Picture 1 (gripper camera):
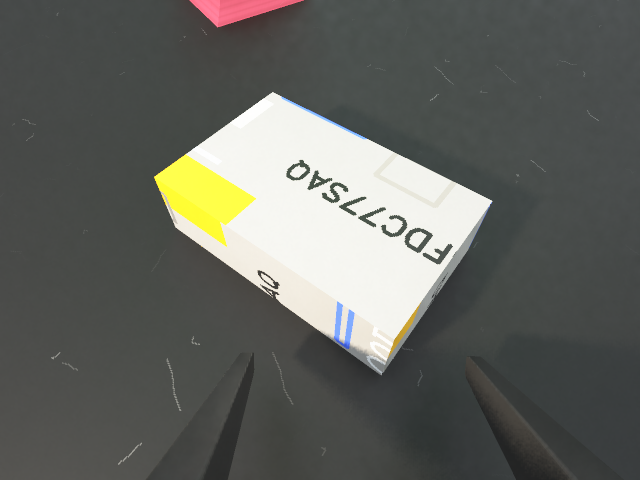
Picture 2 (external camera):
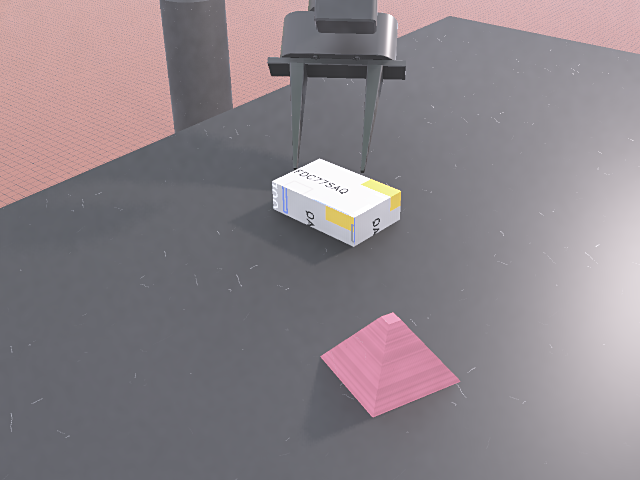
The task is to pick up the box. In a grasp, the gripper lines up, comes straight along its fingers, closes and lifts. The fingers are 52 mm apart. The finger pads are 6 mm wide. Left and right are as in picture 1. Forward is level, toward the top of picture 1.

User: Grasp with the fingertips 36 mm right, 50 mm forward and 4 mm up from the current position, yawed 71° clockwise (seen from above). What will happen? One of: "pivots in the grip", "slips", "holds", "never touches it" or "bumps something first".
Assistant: slips
